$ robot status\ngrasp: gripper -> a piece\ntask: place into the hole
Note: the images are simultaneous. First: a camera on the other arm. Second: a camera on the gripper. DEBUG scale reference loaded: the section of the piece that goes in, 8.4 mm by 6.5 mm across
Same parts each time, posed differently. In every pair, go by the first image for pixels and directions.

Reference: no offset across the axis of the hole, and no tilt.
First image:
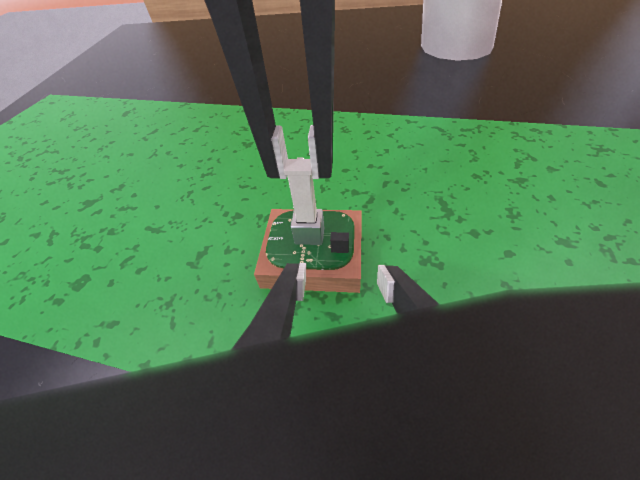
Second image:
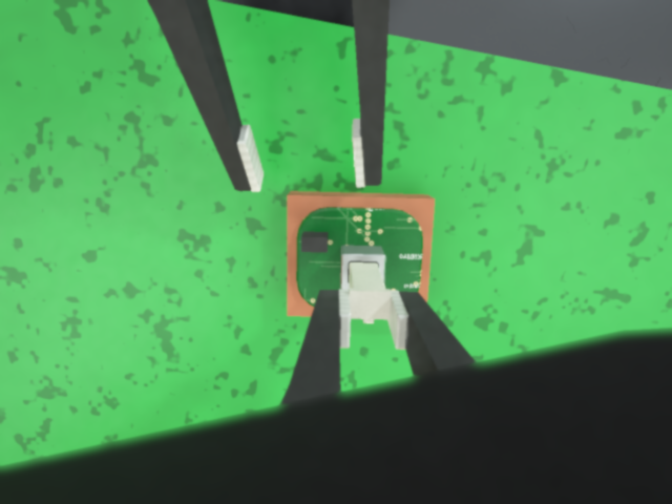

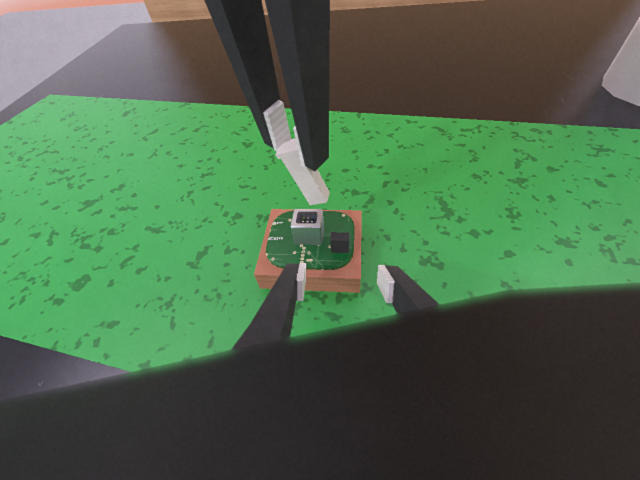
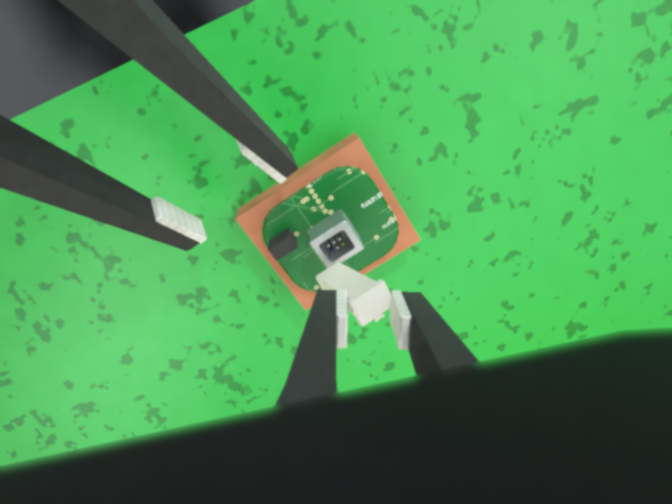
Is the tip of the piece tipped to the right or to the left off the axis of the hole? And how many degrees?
right, 19 degrees

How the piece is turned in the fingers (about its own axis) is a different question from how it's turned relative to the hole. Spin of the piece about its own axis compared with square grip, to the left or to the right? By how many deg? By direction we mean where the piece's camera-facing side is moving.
right, 29 degrees

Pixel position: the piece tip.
(319, 198)

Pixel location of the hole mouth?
(306, 217)

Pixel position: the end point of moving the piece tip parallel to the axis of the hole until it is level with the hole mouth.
(320, 209)

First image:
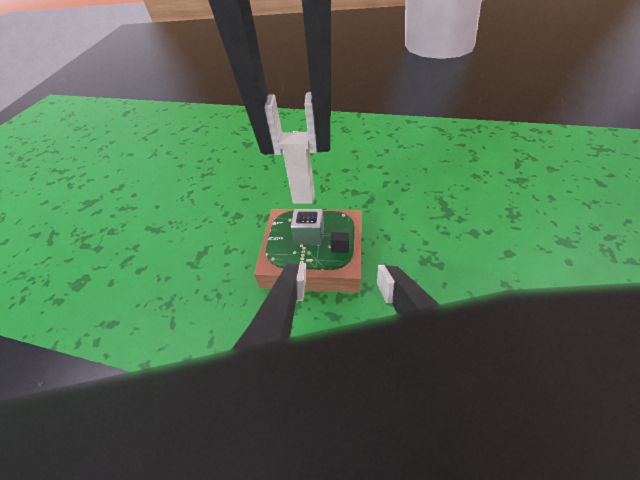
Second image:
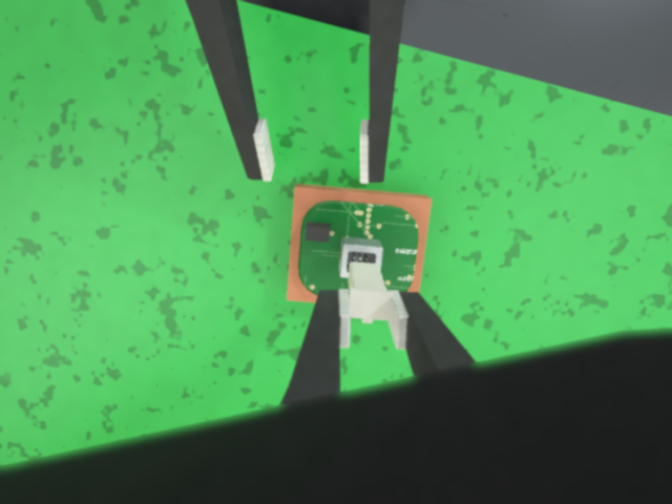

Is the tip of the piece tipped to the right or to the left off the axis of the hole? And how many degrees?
0 degrees

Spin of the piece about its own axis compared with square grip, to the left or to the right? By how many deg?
left, 4 degrees

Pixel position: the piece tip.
(303, 198)

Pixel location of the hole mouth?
(306, 217)

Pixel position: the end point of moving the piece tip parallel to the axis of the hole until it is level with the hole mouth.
(306, 217)

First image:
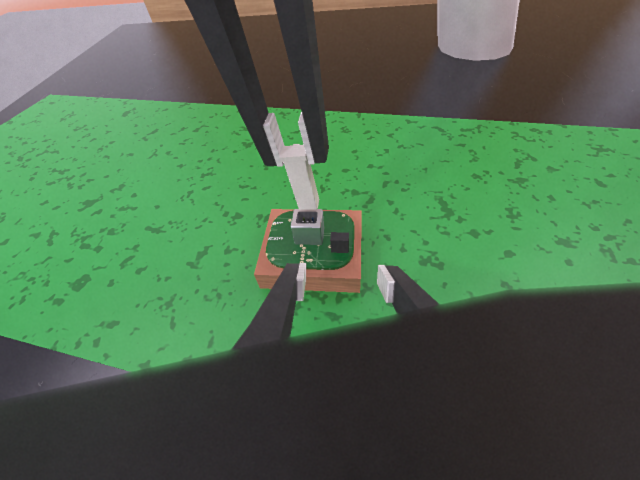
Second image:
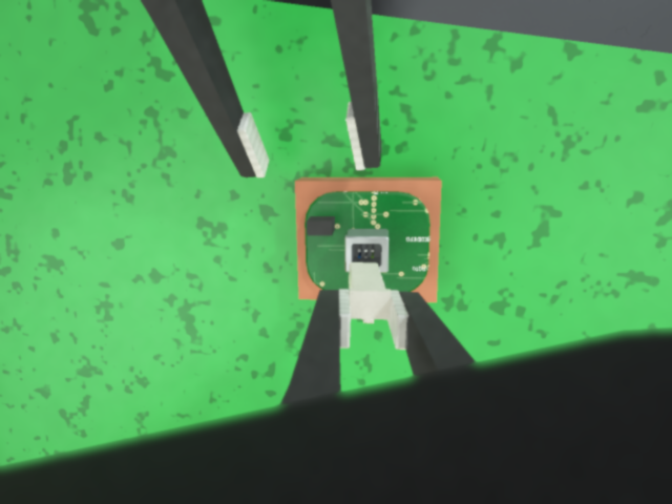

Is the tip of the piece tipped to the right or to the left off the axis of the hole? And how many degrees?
right, 6 degrees

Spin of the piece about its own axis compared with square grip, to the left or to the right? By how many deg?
0 degrees

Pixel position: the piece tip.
(309, 204)

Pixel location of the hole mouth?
(306, 217)

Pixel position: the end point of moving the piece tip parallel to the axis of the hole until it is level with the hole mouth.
(310, 209)

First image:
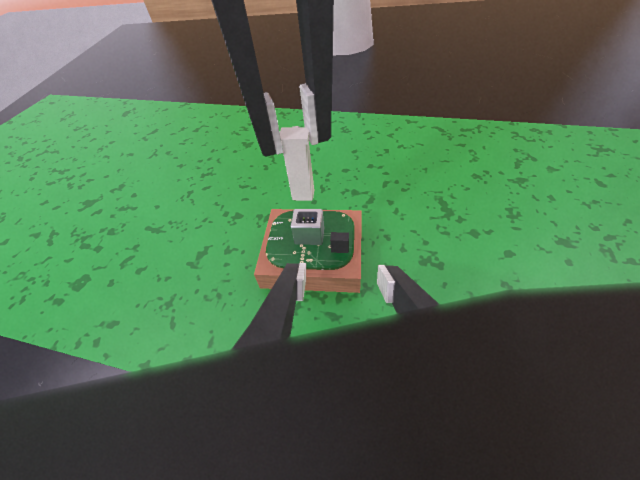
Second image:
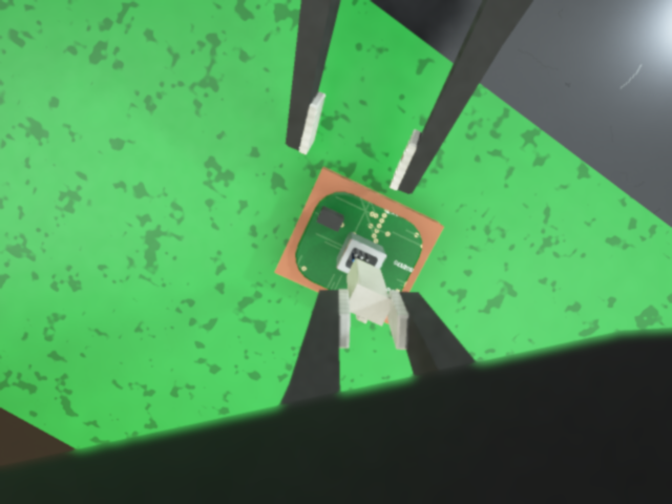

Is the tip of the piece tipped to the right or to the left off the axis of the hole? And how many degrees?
0 degrees

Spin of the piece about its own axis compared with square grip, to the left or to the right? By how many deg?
left, 24 degrees

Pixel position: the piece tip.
(303, 195)

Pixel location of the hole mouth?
(306, 217)

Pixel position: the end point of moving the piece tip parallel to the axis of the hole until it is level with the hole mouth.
(306, 217)

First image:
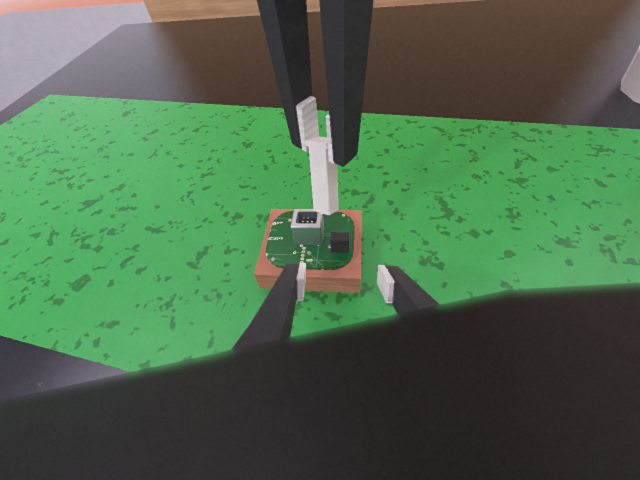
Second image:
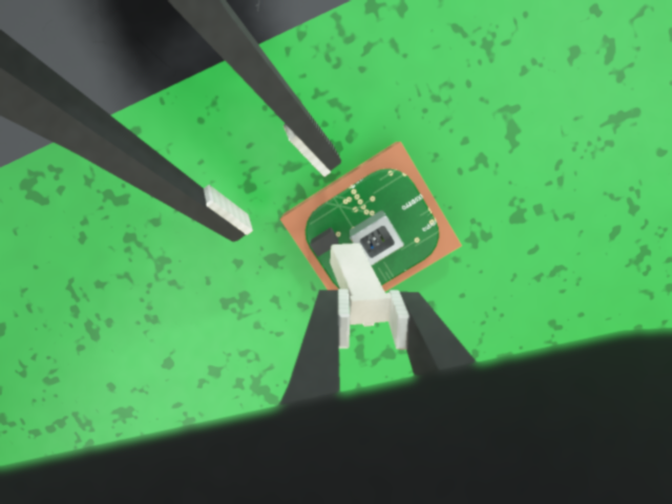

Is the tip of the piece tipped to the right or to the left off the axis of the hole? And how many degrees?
left, 2 degrees

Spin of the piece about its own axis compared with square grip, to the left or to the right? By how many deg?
left, 2 degrees

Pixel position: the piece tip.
(326, 210)

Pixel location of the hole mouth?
(306, 217)

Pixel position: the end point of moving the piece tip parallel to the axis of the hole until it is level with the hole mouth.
(327, 224)
